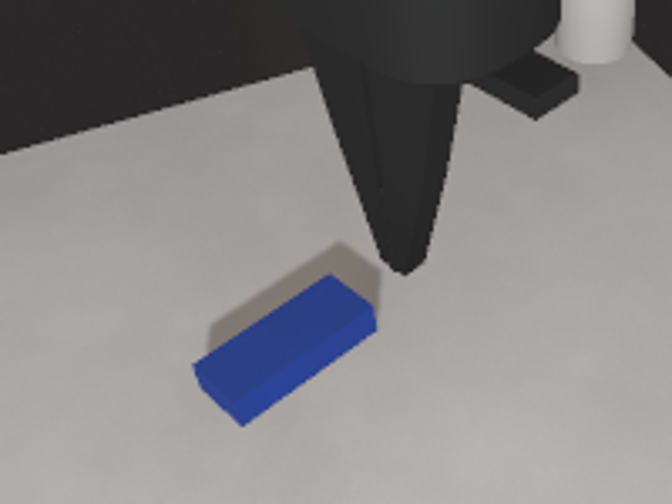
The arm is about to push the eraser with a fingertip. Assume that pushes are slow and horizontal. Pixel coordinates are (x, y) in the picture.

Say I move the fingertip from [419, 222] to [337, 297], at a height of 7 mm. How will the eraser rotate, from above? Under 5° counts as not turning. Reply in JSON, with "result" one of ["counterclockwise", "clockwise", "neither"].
{"result": "neither"}
